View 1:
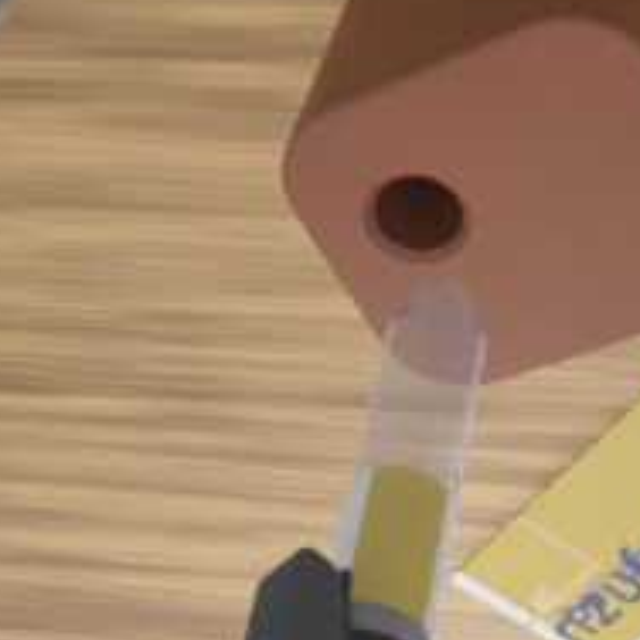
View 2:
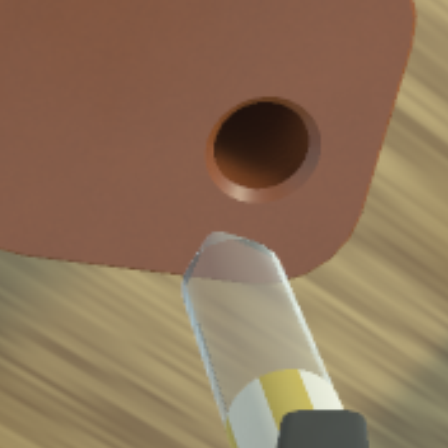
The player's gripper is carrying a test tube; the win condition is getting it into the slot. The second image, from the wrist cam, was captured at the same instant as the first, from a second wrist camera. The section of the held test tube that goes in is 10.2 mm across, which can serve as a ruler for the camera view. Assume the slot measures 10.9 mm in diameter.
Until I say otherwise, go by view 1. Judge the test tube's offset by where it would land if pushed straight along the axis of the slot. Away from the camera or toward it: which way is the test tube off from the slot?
toward
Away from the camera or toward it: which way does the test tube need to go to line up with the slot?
away
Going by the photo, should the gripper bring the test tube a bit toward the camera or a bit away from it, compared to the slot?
A bit away from the camera, 6.9 mm.
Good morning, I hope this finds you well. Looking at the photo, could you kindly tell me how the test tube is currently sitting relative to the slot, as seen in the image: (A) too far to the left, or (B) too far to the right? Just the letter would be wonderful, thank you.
B
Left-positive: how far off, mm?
-5.3 mm
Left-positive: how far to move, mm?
5.3 mm
